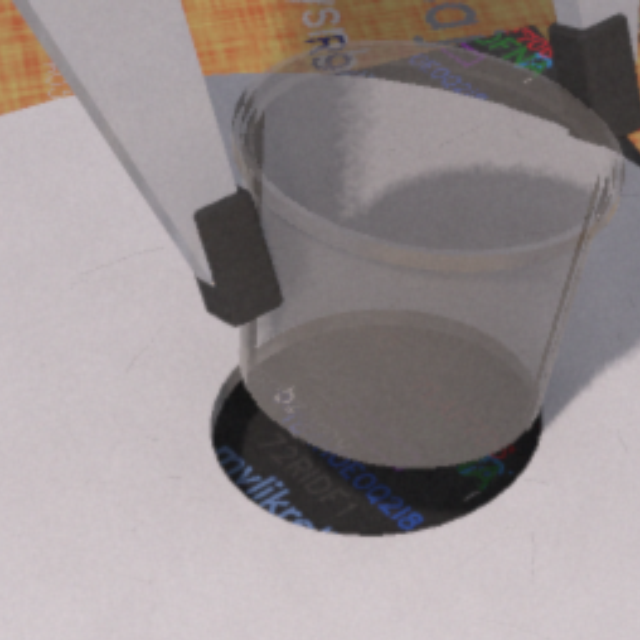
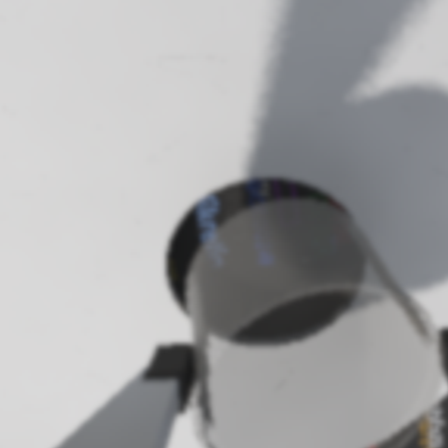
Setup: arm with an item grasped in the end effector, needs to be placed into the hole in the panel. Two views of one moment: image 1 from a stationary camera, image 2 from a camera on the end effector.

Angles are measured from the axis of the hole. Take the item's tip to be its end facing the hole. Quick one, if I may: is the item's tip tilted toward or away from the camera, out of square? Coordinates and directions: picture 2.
Toward
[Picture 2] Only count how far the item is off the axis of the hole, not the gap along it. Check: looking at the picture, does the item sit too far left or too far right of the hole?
Too far right
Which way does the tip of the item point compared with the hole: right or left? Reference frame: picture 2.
Left
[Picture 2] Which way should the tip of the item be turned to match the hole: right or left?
Right
